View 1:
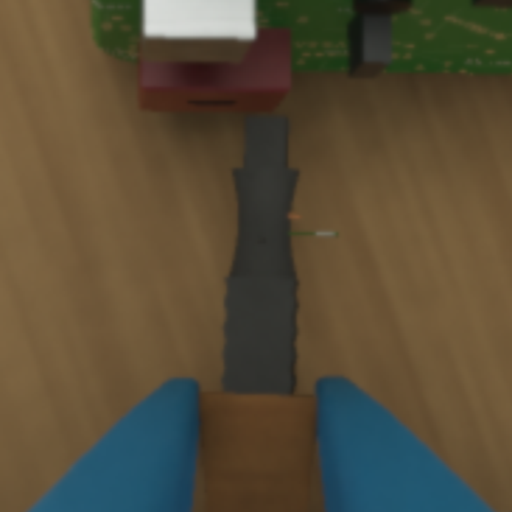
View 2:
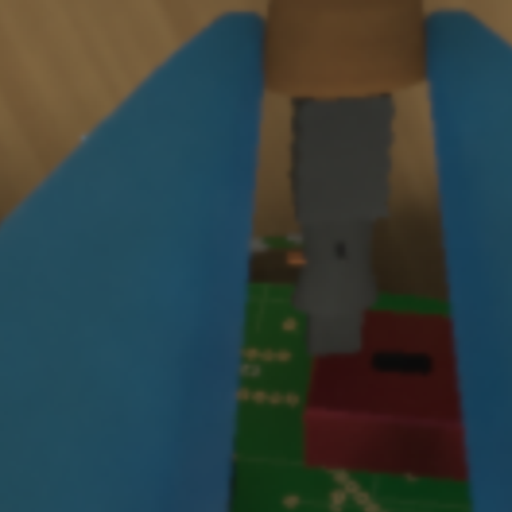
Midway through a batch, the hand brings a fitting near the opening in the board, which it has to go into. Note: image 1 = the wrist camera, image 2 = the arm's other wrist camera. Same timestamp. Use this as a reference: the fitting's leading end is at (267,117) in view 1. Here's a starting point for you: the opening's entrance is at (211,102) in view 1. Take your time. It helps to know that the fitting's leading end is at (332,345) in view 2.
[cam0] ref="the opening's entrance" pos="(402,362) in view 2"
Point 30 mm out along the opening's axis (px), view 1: (214,377)
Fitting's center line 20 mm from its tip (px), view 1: (262,299)
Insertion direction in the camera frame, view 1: [-0.01, -1.00, 0.06]
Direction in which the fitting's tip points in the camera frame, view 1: [0.03, -1.00, 0.08]
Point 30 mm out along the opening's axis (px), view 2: (405,91)
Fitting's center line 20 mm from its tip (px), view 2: (339,173)
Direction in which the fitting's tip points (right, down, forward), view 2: [-0.03, 0.85, 0.52]
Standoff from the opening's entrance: 0.0016 m
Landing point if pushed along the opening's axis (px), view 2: (333,359)
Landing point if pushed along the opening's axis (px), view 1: (267,102)
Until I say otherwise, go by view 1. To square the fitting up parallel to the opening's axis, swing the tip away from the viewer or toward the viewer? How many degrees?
Toward, 1°
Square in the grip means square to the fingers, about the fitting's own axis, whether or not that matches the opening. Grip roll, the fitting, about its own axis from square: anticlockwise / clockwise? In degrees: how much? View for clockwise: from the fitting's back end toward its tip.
Anticlockwise, 7°
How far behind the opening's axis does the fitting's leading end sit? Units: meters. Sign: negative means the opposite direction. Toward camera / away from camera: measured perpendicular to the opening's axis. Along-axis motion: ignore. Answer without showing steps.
0.0004
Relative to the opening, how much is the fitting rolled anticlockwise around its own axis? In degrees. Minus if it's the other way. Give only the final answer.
14
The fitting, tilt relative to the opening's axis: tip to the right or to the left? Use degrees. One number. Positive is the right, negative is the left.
2
